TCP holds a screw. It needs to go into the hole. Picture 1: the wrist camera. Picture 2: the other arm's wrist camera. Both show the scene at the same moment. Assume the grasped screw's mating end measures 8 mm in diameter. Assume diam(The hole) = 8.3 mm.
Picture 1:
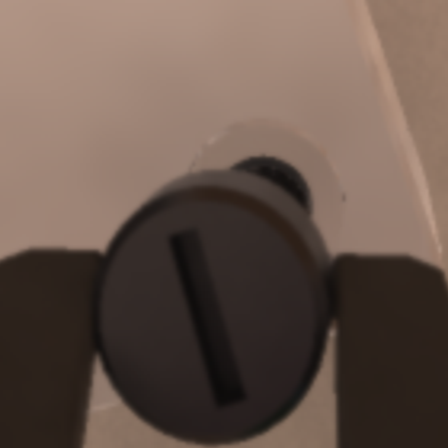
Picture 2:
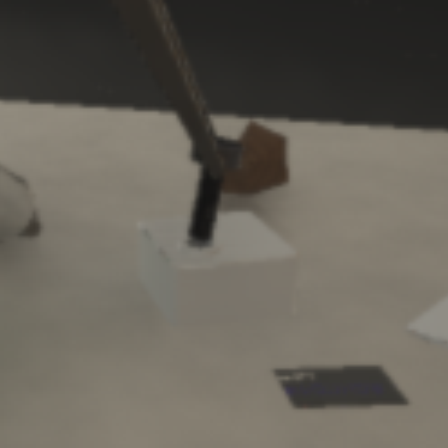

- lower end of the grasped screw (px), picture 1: (263, 216)
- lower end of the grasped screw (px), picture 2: (199, 236)
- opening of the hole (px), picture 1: (263, 207)
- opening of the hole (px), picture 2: (199, 242)
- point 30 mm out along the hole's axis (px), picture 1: (248, 376)
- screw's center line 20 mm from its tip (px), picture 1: (231, 273)
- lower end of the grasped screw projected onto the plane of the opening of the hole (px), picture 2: (199, 243)
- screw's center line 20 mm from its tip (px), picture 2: (211, 176)
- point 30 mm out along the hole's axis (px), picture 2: (201, 152)

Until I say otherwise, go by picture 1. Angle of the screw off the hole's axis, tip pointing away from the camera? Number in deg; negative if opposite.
+9

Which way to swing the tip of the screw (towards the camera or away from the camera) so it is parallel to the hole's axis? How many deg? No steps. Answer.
9° towards
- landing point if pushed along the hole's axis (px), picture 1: (264, 206)

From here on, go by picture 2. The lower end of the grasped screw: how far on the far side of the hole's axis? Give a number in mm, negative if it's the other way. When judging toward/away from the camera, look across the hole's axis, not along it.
0
